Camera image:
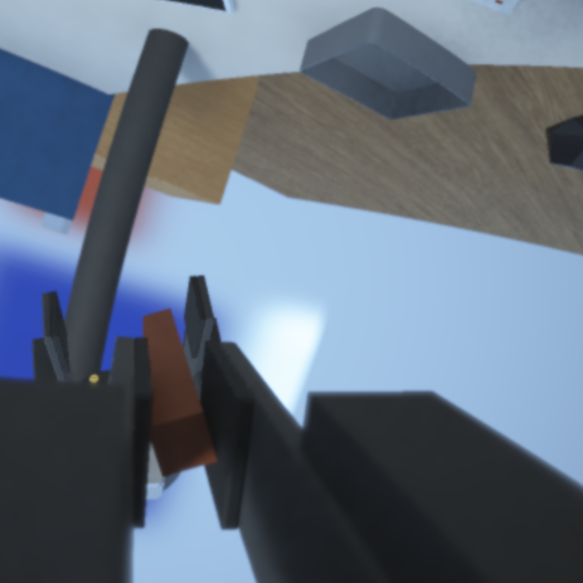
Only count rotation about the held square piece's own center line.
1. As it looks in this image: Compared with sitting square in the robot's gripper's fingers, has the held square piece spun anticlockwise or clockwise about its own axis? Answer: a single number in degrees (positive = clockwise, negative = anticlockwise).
-20.0
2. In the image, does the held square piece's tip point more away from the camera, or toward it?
away
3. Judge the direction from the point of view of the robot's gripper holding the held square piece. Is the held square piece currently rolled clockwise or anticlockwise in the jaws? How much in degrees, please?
anticlockwise, 20.0°
